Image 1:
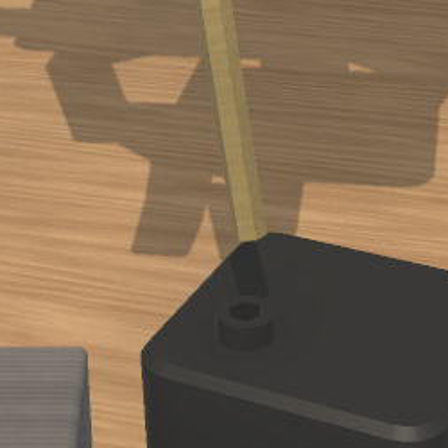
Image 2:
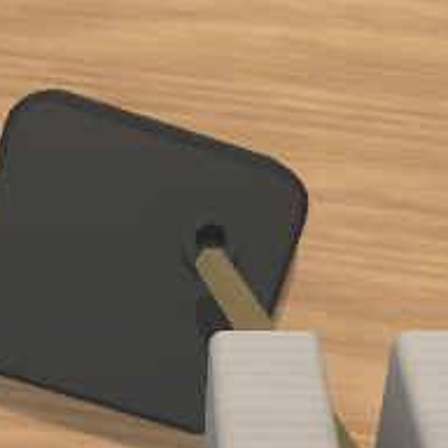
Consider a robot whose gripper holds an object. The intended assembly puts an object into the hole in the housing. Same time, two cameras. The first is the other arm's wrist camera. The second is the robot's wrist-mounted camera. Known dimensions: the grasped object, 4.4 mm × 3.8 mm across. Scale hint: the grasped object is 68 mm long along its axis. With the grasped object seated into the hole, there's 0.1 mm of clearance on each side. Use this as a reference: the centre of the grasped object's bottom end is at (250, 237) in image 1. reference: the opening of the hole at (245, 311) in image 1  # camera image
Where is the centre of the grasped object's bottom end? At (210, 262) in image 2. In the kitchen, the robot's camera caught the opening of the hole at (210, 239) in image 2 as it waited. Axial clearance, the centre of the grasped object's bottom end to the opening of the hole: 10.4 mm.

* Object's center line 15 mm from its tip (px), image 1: (232, 122)
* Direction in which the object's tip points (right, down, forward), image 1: [0.17, 0.89, 0.42]
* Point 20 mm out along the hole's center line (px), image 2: (221, 262)
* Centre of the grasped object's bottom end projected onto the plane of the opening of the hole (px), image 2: (206, 250)
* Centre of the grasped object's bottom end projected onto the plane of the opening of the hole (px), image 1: (251, 305)
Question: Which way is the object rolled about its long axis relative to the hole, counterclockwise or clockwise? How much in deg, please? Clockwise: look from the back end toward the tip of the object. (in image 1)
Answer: 17 degrees counterclockwise
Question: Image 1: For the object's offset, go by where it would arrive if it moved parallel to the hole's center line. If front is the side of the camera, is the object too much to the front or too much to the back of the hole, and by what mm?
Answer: Too much to the back, 1 mm.
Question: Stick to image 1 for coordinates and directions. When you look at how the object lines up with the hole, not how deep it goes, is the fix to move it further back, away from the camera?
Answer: No
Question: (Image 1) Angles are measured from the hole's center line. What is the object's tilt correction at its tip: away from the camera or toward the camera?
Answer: The tip needs 13° away from the camera.
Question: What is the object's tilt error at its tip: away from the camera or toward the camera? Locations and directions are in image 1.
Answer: The tip is off by 13° toward the camera.
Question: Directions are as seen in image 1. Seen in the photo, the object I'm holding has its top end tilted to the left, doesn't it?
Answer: Yes
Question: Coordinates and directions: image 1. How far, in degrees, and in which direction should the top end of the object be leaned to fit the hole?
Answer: 8° to the right
